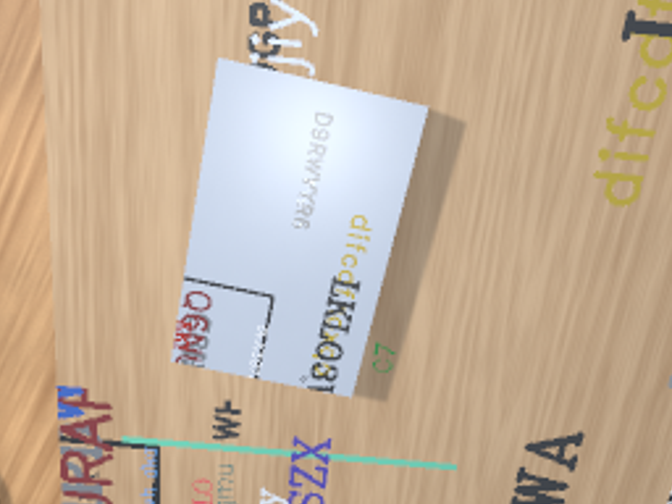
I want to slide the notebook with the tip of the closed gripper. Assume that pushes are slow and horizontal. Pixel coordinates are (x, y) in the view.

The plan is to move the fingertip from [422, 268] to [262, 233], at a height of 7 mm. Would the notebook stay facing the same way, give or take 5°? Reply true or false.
true
